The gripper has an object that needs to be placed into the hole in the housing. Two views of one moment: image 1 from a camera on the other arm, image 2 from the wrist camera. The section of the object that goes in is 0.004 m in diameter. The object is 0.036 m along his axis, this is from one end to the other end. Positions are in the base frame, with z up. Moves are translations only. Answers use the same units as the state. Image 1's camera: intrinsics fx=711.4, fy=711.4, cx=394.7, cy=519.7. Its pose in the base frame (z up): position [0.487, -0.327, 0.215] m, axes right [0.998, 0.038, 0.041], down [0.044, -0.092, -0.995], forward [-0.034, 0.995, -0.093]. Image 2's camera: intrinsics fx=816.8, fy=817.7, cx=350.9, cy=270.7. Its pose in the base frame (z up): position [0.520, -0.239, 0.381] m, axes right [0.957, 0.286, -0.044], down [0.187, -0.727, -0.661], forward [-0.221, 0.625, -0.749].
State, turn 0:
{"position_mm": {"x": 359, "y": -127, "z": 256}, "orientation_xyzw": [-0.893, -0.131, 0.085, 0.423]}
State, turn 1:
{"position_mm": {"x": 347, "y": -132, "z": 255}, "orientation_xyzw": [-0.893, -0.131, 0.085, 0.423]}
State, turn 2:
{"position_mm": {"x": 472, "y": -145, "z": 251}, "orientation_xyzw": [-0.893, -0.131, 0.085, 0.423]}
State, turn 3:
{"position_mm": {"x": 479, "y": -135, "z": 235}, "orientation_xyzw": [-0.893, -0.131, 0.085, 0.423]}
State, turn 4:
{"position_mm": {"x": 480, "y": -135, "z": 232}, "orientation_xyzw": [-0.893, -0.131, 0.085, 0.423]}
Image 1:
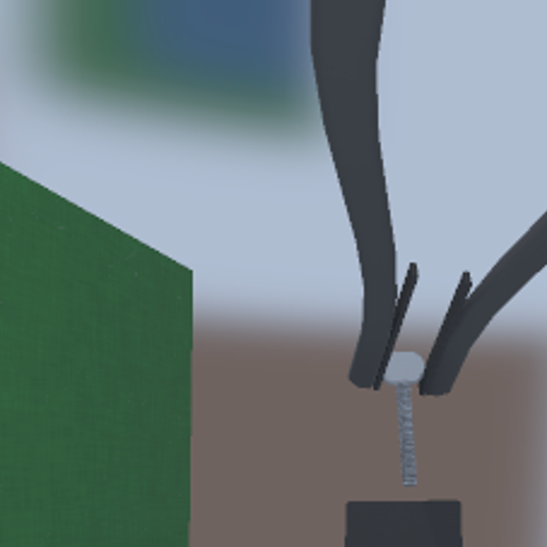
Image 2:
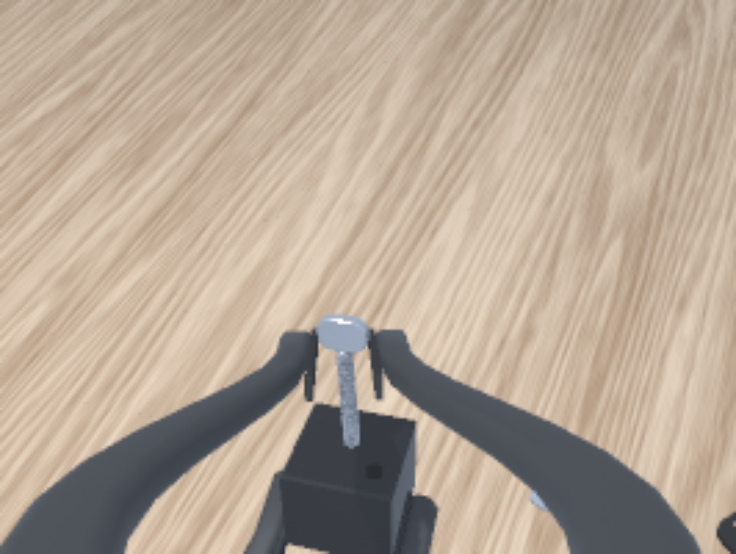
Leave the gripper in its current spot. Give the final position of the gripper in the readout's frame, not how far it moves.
{"x": 480, "y": -135, "z": 232}

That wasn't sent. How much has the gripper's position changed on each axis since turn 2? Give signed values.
{"x": 8, "y": 10, "z": -19}

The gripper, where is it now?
{"x": 480, "y": -135, "z": 232}
